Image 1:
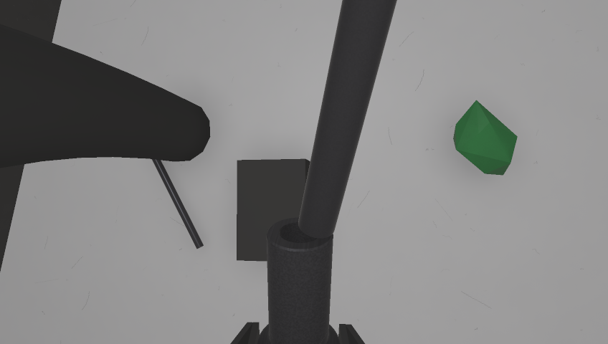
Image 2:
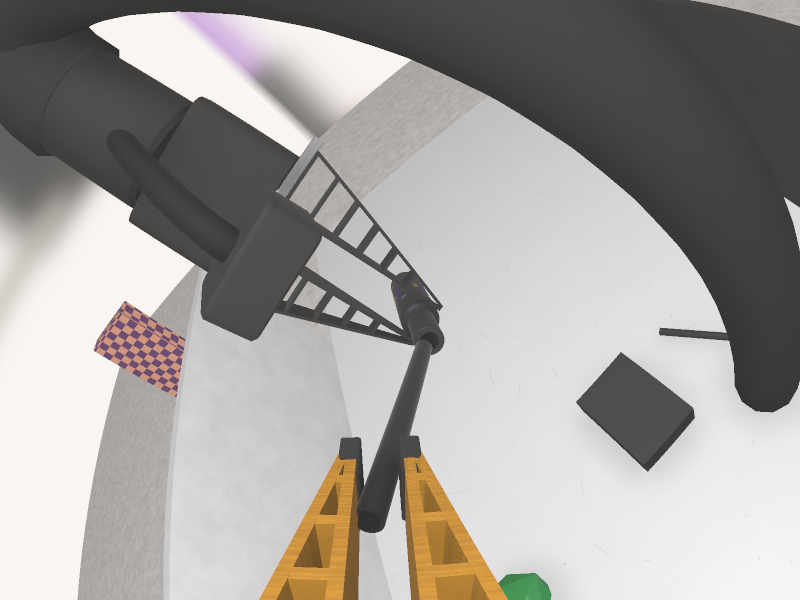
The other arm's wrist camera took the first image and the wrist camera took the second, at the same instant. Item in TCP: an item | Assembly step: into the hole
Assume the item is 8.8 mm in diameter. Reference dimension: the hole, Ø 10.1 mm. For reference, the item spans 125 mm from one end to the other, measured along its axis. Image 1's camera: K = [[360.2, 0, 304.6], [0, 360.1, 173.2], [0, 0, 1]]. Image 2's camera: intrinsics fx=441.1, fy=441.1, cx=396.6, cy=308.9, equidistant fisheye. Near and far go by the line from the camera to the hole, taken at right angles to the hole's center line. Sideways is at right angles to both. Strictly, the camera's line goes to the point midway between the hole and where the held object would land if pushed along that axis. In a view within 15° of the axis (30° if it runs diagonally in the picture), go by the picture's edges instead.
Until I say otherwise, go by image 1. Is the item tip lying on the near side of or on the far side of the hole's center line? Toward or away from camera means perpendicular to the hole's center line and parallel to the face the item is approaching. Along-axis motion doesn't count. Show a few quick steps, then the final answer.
Image 1: tip at (316, 225), hole at (299, 232)
Image 2: tip at (423, 347), hole at (429, 341)
Let g be the gap along the axis, d the offset away from image 1's camera, and s the offset to the right in image 1
s ≈ 3.9 mm
In image 1 it looks 1.6 mm out along the axis: 0.87 g + 0.49 d - 0.01 s = 1.6
In image 2 it looks 1.9 mm out along the axis: 0.39 g + 0.8 d + 0.47 s = 1.9
Solving: g = 2.5 mm, d = -1.2 mm
So: near side

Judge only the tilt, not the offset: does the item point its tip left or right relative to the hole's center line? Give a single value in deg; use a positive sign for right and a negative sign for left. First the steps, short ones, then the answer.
Tip at (316, 225)
30 mm back along its center line: (344, 106)
If it were straight, that would be at (320, 96)
The difference has a component of 22.9 px right
At about 5.02 px/mm, that's 22.9 / 5.02 = 4.6 mm
Its back end leans asin(4.6 / 30) = 9° that way, so its tip points left
So: -9

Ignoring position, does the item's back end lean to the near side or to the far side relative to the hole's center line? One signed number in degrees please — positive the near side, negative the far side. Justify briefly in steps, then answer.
If it were straight, the item would be seen about 62° from end-on
It's seen about 51° from end-on
Its back end leans 62 - 51 = 11° to the near side, so its tip points to the far side
So: +11
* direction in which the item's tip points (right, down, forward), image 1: [-0.16, 0.84, 0.52]
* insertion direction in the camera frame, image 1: [-0.01, 0.94, 0.34]
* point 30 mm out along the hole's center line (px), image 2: (439, 364)
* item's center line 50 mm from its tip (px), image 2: (409, 392)
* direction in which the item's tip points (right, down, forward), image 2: [0.17, -0.29, 0.94]
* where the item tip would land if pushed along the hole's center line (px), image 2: (423, 345)
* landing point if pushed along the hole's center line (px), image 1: (316, 234)

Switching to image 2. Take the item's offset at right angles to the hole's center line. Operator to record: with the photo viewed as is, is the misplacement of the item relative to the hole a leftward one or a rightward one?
Leftward

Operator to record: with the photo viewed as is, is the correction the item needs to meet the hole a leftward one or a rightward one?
Rightward
